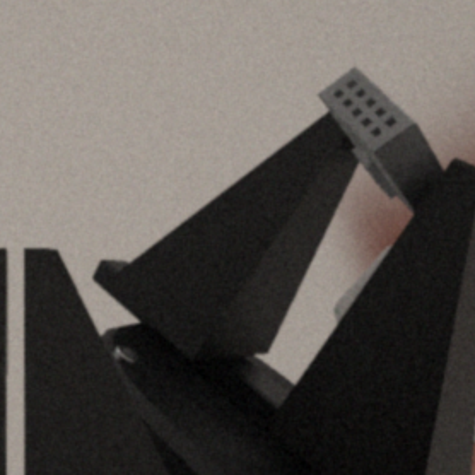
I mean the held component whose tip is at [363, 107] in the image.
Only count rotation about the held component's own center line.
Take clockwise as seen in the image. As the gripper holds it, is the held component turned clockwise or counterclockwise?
clockwise
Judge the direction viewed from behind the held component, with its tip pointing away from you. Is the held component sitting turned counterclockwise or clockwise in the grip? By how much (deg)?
21 degrees counterclockwise
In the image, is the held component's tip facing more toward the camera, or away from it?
toward
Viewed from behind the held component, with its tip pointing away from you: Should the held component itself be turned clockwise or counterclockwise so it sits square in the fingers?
clockwise
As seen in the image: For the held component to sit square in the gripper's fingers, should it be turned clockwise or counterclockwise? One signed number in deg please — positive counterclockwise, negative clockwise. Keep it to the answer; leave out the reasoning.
21
